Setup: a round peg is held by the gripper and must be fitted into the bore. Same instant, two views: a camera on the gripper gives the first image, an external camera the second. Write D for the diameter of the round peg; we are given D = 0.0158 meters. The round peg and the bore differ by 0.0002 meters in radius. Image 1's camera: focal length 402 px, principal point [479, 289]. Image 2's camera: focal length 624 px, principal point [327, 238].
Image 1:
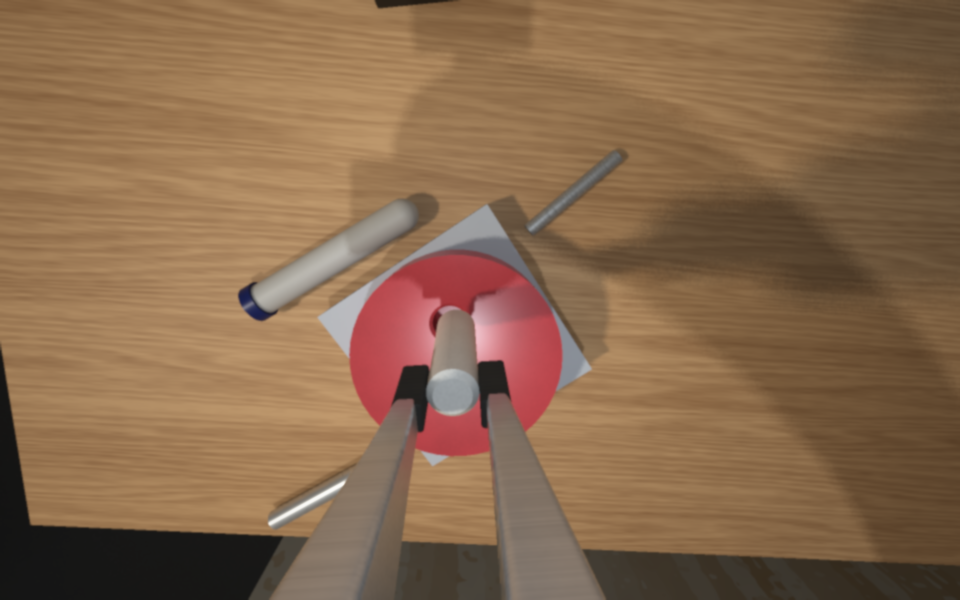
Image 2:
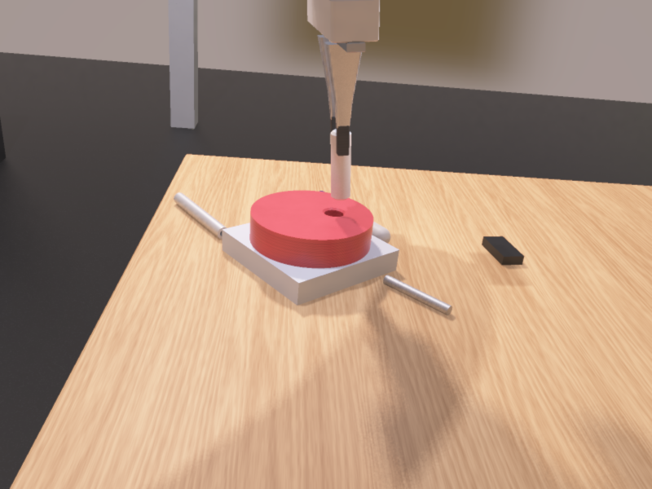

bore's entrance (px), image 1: [449, 323]
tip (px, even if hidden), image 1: [456, 325]
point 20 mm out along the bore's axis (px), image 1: [447, 337]
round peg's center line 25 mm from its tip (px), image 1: [455, 350]
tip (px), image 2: [340, 197]
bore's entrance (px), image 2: [334, 212]
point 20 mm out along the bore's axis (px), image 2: [336, 189]
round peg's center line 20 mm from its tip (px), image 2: [340, 174]
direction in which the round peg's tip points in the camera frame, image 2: [0.00, 0.90, 0.44]
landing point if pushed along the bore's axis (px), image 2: [338, 213]
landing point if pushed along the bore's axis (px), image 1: [457, 316]

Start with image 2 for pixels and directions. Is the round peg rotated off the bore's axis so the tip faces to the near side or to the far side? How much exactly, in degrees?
1.3° to the far side

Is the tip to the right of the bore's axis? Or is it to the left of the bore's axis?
right

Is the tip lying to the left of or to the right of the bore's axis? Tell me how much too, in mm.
4.1 mm right

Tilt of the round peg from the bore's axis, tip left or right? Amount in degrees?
5.1° right

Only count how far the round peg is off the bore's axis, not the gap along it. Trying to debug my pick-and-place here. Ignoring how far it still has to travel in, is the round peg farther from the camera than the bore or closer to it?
Closer

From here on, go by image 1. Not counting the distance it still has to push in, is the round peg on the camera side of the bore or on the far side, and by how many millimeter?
On the camera side, 4.0 mm.
